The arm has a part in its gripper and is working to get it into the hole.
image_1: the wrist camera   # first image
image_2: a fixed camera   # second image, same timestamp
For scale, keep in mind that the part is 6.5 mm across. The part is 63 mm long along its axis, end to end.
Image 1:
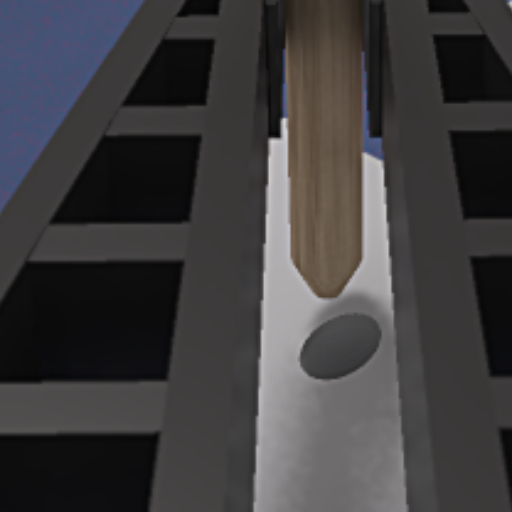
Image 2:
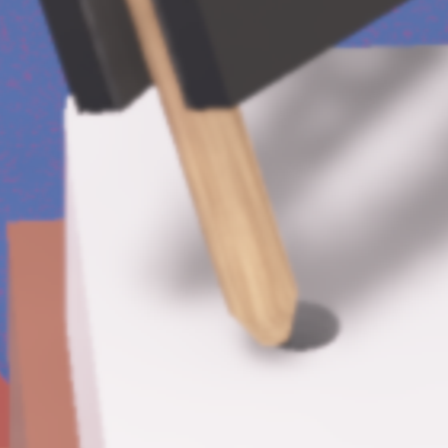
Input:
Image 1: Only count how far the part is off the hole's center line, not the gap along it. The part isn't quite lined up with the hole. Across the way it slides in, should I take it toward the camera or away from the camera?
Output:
toward

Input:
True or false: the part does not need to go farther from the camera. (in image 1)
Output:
True

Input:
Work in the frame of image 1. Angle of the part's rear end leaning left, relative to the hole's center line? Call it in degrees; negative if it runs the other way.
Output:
-20

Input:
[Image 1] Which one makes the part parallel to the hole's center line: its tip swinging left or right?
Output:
right
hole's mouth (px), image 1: (340, 345)
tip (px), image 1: (327, 289)
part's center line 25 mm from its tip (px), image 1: (324, 48)
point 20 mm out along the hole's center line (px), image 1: (251, 168)
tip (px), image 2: (274, 338)
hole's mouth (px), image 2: (298, 325)
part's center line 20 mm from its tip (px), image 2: (211, 139)
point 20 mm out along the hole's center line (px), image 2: (308, 141)
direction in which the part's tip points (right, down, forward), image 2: [0.27, 0.89, 0.36]
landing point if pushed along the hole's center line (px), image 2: (273, 356)
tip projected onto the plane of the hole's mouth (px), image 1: (335, 306)

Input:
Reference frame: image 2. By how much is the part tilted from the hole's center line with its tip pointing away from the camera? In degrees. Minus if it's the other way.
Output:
-10
